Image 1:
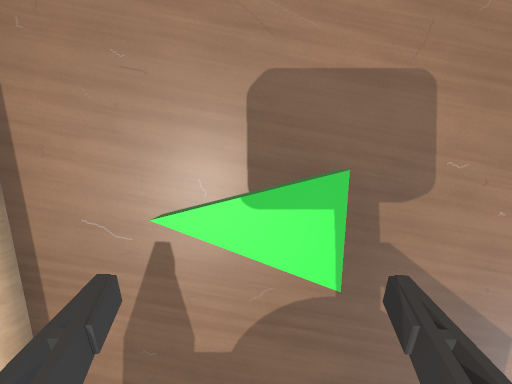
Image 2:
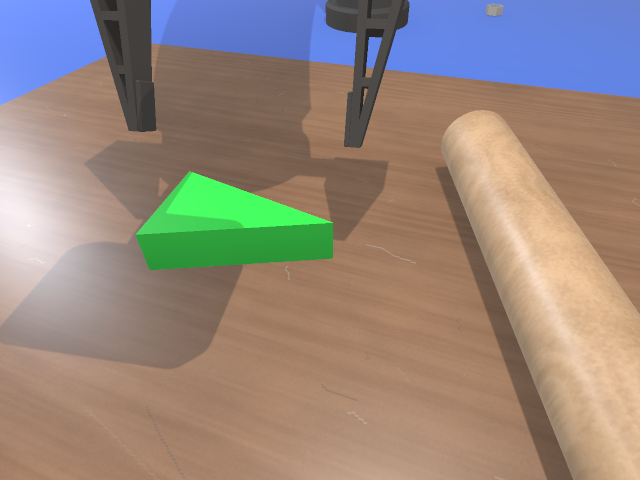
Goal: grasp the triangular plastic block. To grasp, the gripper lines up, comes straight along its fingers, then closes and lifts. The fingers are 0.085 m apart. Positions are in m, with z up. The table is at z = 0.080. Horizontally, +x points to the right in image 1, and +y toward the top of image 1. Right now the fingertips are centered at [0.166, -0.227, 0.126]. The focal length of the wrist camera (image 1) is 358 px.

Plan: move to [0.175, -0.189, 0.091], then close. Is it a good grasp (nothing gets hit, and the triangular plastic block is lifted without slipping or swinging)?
No

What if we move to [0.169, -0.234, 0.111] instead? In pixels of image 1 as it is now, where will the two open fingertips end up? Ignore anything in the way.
[143, 292] and [377, 292]

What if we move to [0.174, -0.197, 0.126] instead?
[143, 194] and [412, 195]
